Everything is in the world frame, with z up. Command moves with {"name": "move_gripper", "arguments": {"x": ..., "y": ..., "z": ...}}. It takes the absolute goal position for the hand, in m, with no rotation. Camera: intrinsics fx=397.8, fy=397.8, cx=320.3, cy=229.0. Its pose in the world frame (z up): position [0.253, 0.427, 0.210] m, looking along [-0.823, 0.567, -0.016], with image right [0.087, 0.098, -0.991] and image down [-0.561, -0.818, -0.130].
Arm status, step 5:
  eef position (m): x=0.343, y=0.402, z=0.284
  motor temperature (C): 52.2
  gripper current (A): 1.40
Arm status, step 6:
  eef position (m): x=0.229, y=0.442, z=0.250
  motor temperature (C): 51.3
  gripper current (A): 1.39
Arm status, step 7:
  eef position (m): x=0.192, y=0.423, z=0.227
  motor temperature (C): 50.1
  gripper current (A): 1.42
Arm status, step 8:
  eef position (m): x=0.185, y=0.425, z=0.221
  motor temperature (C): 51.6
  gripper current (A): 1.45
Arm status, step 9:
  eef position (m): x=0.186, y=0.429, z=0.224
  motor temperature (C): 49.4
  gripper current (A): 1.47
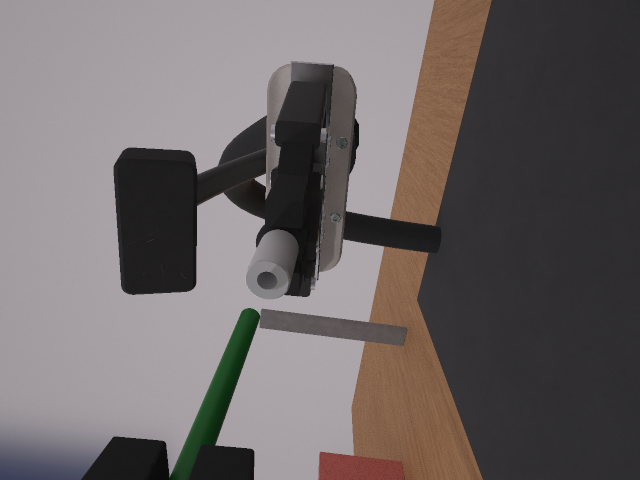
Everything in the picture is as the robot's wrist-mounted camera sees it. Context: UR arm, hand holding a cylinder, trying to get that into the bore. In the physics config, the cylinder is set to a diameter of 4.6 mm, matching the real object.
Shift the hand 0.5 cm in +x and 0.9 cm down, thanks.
{"name": "move_gripper", "arguments": {"x": 0.191, "y": 0.429, "z": 0.215}}
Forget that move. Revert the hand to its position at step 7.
{"name": "move_gripper", "arguments": {"x": 0.192, "y": 0.423, "z": 0.227}}
